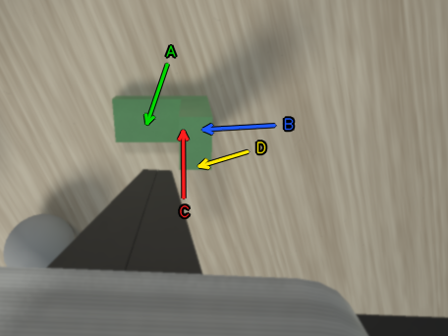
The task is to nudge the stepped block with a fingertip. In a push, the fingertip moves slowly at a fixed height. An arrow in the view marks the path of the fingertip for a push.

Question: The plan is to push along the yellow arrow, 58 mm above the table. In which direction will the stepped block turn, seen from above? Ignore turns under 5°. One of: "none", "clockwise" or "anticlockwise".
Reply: clockwise
